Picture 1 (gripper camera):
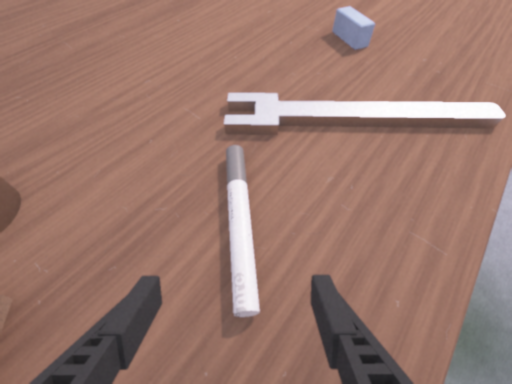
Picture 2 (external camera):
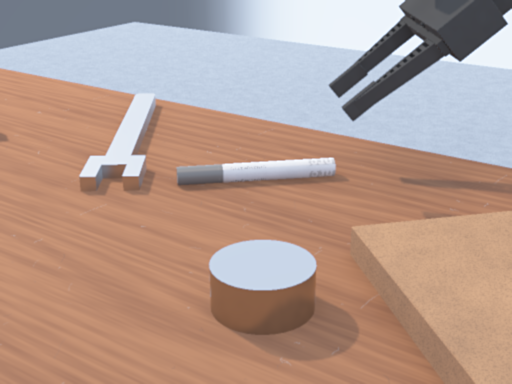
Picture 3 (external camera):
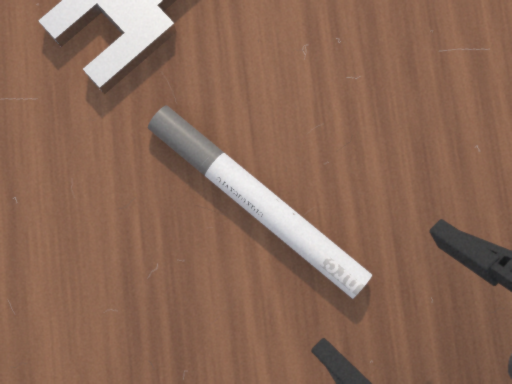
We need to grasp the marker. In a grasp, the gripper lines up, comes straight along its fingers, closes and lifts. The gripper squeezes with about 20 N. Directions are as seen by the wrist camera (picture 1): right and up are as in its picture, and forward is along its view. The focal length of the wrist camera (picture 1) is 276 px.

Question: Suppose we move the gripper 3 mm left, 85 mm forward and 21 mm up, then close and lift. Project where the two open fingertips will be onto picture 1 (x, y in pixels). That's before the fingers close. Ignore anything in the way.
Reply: (196, 221) and (283, 221)

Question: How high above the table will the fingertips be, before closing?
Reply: 12 mm

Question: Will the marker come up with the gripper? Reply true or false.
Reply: true
